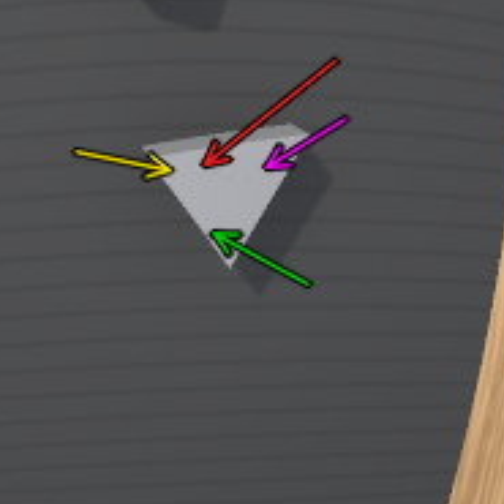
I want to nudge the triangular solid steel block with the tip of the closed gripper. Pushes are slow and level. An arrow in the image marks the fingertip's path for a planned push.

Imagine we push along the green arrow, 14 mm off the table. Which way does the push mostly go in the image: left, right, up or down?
left

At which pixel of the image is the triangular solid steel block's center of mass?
[223, 179]

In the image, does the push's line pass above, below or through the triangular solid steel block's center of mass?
Below it

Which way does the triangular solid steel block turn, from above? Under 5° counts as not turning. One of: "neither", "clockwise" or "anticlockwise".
clockwise
